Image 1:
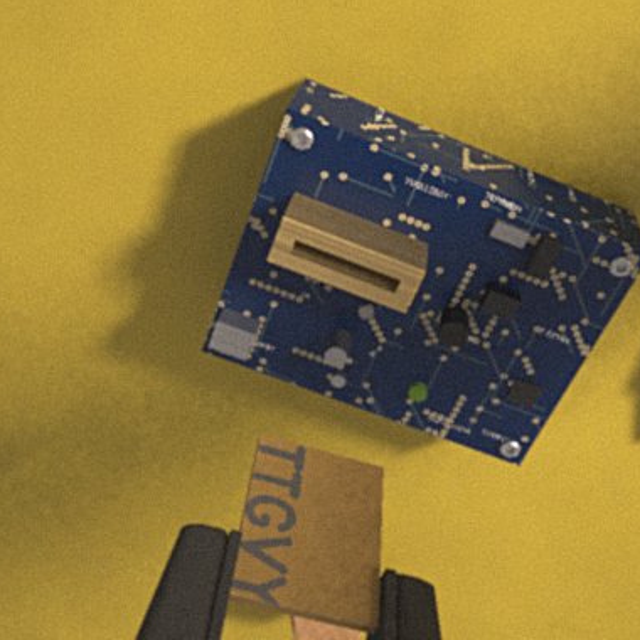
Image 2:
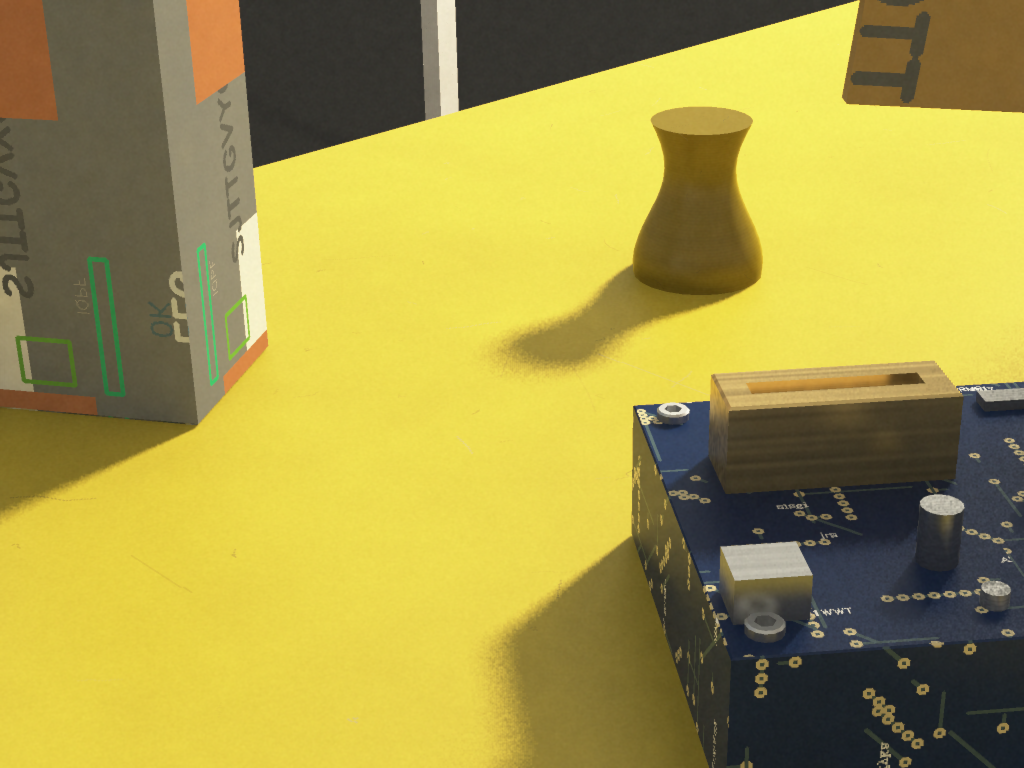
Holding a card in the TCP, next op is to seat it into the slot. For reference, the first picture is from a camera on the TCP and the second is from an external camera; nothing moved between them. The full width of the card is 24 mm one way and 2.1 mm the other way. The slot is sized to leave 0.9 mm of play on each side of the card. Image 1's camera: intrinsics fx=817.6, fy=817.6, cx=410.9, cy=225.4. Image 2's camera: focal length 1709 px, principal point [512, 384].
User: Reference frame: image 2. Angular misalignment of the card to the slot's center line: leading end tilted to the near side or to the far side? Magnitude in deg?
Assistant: 2 degrees to the far side

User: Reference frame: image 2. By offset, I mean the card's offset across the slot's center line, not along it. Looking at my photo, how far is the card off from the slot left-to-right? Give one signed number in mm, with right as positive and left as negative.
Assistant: +10.3 mm

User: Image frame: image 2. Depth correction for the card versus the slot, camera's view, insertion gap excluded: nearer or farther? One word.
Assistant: farther

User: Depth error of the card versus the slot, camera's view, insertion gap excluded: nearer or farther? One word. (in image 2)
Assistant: nearer

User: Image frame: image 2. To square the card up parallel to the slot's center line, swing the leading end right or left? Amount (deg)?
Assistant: 7 degrees right

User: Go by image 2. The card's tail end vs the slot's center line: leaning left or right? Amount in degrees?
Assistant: 7 degrees right
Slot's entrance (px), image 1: [345, 267]
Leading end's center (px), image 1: [321, 453]
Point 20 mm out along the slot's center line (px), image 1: [332, 314]
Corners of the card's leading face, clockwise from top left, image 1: [261, 432], [384, 466], [380, 473], [258, 440]
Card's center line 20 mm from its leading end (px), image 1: [310, 546]
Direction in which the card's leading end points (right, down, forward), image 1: [0.00, -0.53, 0.85]
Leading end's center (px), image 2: [934, 106]
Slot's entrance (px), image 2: [835, 383]
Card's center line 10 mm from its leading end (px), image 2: [950, 30]
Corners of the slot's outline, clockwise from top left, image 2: [745, 382], [917, 372], [925, 383], [751, 393]
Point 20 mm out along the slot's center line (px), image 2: [843, 254]
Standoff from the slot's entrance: 44.8 mm
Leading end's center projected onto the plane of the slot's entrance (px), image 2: [906, 420]
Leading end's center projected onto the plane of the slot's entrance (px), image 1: [352, 322]
